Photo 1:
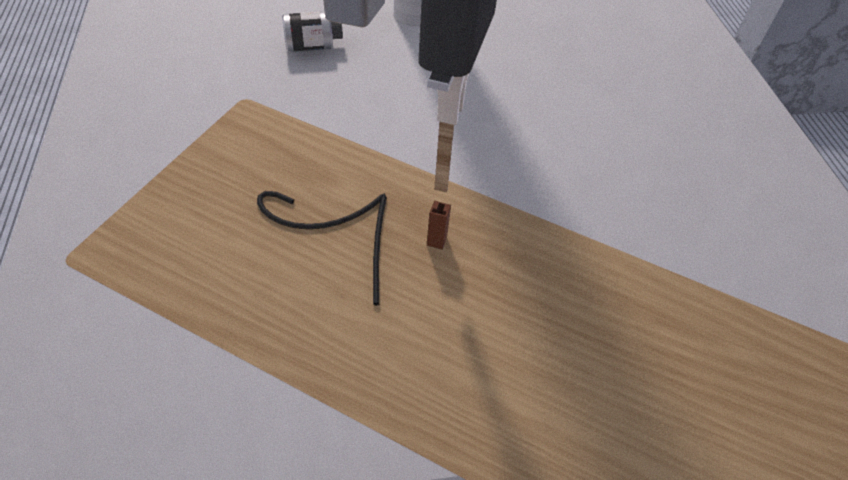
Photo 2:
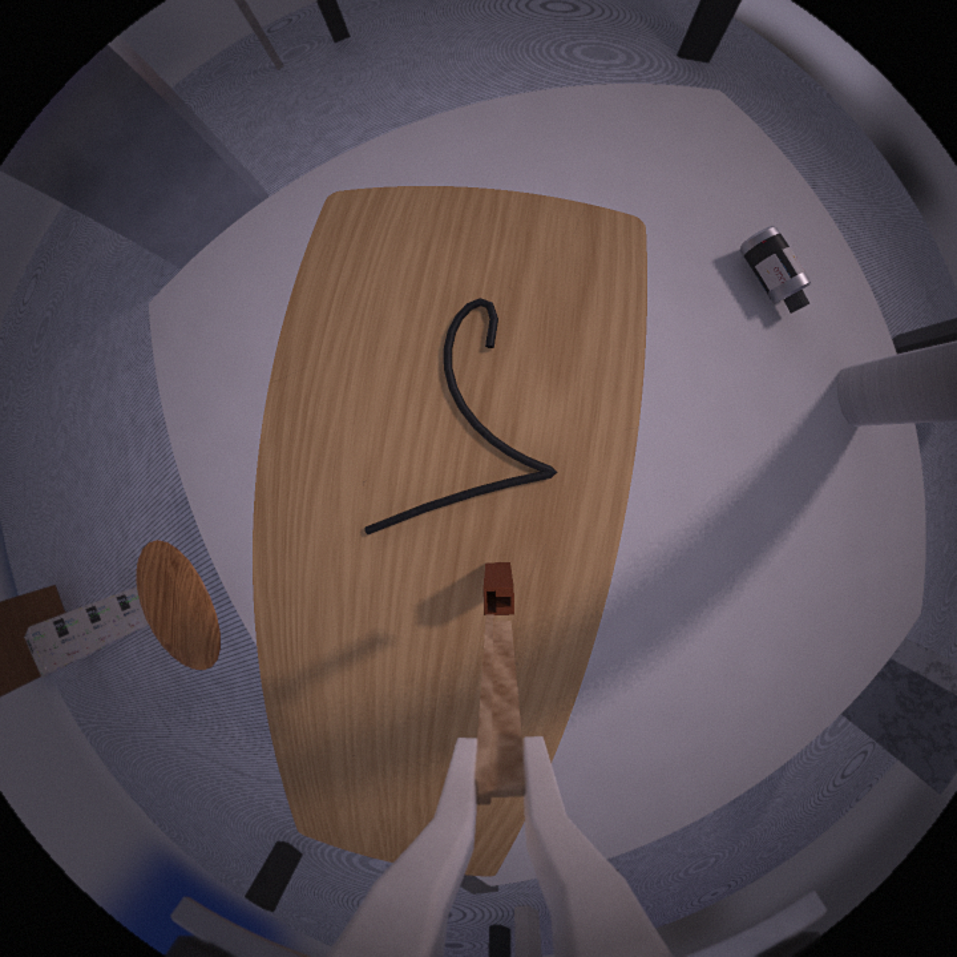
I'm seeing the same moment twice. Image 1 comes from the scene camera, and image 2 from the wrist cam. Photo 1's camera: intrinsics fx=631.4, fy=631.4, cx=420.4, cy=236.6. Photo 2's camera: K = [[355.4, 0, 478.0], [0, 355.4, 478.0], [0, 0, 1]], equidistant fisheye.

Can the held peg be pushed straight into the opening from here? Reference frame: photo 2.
Yes. It's lined up and straight, so push it straight in.
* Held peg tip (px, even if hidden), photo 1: [442, 187]
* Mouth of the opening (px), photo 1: [440, 208]
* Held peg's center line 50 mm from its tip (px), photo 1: [446, 139]
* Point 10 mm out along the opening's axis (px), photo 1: [441, 200]
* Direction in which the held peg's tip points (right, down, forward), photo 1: [-0.04, 0.62, 0.78]
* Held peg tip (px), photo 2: [498, 624]
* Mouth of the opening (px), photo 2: [498, 602]
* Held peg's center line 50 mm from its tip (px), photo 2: [499, 697]
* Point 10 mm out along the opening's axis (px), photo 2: [499, 610]
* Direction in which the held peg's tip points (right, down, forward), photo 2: [0.05, -0.04, 1.00]
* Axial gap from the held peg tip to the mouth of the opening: 25 mm
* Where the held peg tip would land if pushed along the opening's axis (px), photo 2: [498, 601]
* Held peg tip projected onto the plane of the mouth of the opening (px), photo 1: [439, 208]
